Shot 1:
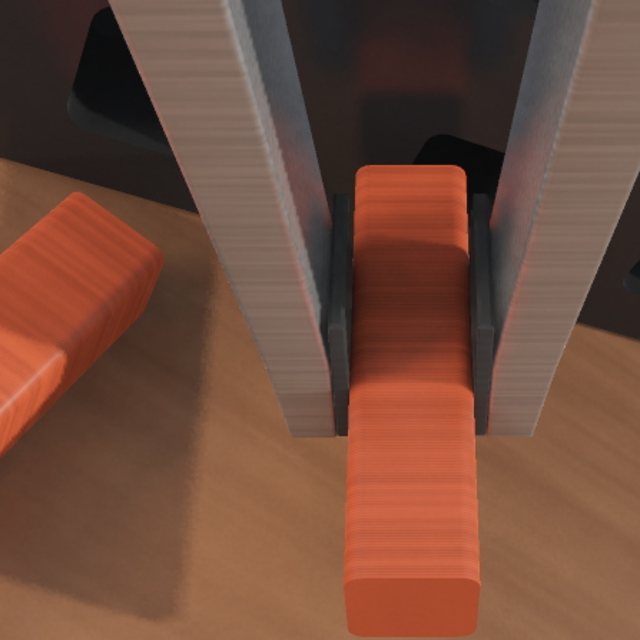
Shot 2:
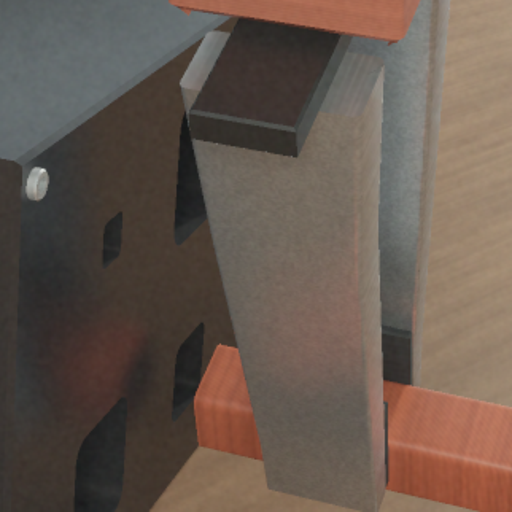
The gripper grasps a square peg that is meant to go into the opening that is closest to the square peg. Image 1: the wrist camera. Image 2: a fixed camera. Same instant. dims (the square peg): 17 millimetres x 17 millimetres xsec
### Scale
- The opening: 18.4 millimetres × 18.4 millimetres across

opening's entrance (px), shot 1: (460,184)
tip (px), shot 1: (410,204)
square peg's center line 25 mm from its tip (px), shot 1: (411,328)
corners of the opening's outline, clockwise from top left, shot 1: (433,129), (536,163), (486,234), (387,204)
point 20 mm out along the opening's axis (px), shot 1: (463,277)
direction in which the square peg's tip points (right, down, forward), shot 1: [-0.01, -0.83, 0.55]
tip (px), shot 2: (209,395)
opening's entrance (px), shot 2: (188,371)
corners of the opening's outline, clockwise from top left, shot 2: (205,317), (199,391), (171,426), (176,350)
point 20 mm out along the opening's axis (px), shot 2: (274,390)
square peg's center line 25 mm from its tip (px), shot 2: (321,420)
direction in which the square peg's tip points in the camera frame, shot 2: [-0.94, -0.17, 0.29]
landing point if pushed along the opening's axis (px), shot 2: (173,387)
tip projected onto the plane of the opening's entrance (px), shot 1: (410,166)
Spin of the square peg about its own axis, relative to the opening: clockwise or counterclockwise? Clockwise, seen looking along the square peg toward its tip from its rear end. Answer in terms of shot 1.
counterclockwise
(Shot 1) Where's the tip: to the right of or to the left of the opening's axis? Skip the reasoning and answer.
left
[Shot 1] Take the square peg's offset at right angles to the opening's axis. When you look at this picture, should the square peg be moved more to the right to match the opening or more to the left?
right
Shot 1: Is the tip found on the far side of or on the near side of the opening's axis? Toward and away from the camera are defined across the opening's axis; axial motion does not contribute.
near side
